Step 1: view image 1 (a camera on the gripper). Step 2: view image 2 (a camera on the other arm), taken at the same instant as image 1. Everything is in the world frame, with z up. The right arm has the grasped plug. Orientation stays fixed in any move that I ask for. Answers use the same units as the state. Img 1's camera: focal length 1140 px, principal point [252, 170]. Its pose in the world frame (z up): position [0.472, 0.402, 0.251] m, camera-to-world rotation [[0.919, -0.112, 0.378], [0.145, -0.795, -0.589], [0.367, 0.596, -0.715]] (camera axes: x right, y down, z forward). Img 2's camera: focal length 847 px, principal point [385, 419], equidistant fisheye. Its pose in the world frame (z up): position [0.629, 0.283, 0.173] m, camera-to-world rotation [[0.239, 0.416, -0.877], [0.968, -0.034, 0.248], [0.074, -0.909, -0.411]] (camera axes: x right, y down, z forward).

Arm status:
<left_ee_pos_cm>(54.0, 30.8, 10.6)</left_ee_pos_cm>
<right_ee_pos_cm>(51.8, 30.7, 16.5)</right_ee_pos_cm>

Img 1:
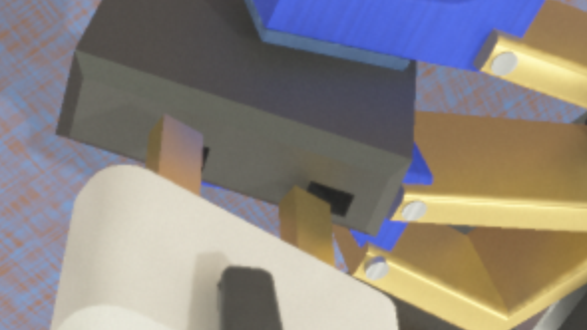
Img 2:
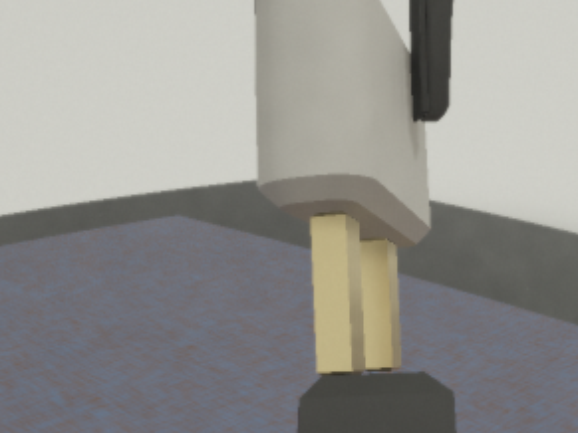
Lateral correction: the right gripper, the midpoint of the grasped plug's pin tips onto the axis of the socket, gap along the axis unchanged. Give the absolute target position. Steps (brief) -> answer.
Now at (51.8, 30.7, 16.5)
Move by (0.2, -0.3, 0.1)
x: 51.8 + 0.2 = 52.0
y: 30.7 - 0.3 = 30.4
z: 16.5 + 0.1 = 16.6
Answer: (52.0, 30.4, 16.6)
